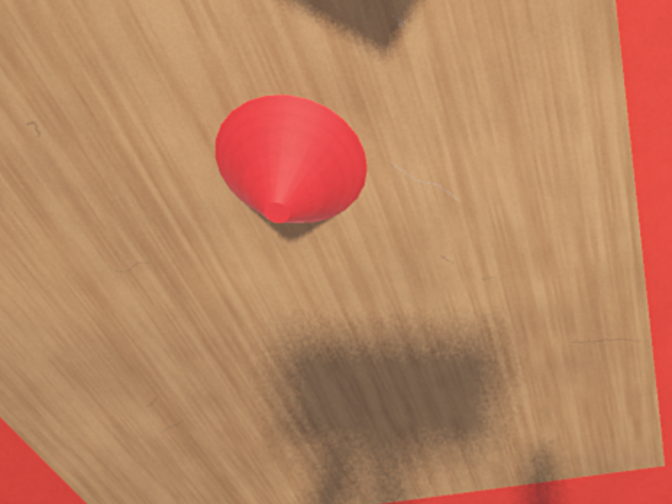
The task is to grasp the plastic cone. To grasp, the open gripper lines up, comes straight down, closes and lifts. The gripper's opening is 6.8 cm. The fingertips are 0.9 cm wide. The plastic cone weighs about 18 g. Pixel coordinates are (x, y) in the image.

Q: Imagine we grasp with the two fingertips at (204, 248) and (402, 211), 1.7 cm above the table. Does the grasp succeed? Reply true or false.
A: false
